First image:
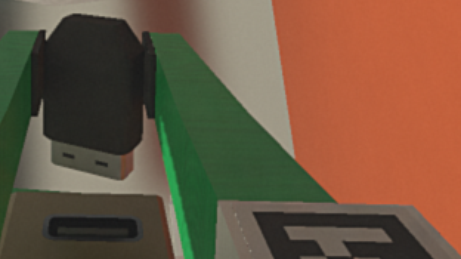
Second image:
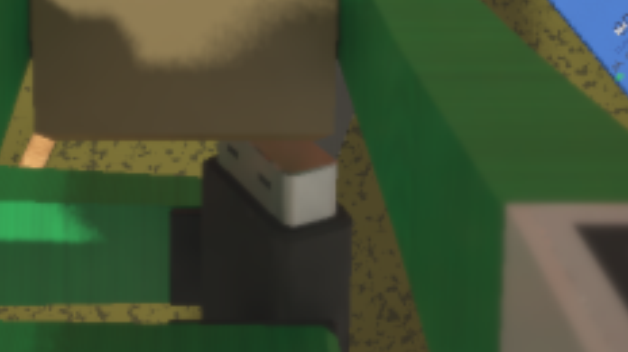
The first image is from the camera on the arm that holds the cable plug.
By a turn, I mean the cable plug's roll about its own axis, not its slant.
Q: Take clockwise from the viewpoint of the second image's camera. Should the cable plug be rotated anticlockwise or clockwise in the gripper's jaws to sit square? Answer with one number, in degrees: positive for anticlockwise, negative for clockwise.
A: -25

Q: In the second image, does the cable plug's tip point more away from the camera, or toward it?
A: toward

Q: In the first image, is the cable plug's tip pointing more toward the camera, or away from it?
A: away

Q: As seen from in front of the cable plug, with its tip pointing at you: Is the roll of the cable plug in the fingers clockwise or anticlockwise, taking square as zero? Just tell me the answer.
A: anticlockwise
